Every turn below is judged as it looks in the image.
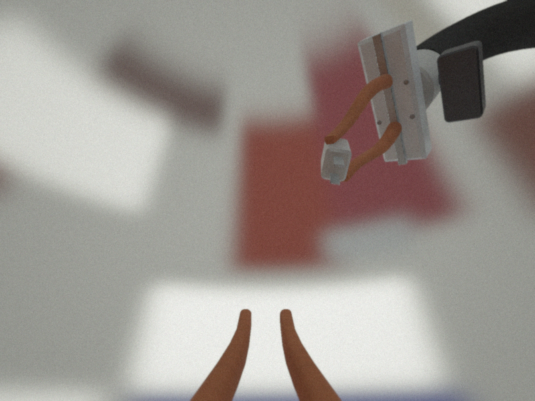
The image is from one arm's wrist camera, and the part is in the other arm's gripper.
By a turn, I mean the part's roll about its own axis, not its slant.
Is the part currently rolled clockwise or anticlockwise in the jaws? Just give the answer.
clockwise
